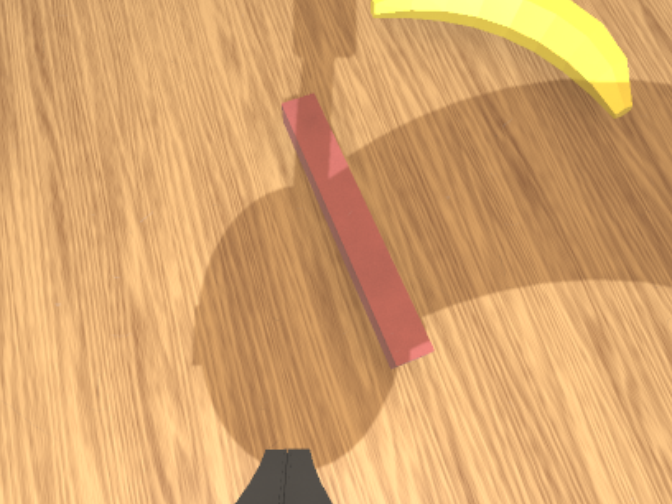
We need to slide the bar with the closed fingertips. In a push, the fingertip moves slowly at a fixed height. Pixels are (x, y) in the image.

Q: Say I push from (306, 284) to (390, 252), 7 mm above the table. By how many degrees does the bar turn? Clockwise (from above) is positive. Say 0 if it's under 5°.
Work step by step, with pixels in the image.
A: In the image, it goes mostly right.
The center of mass is at (350, 223).
The push's line passes below the center of mass.
Pushing right, below the center of mass, turns it counterclockwise.
Answer: -22
